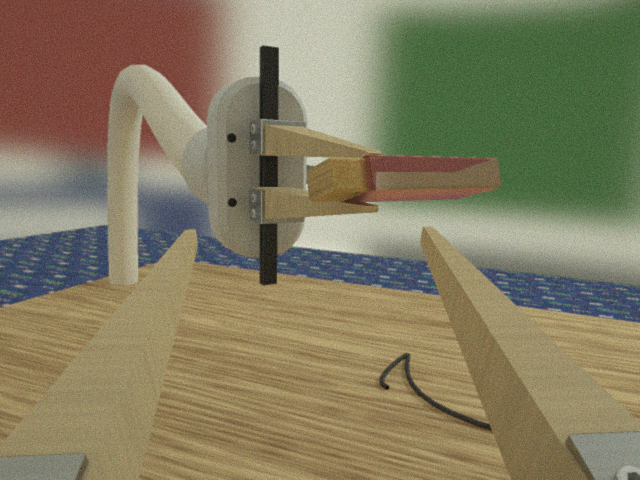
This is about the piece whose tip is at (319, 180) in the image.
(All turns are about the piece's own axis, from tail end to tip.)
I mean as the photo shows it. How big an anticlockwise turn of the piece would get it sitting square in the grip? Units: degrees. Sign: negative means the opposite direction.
-16.9
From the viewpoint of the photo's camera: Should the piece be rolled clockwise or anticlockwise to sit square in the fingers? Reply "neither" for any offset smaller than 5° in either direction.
clockwise
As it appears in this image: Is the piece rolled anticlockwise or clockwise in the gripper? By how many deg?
anticlockwise, 16.9°
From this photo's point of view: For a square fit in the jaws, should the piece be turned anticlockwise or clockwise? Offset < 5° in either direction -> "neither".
clockwise
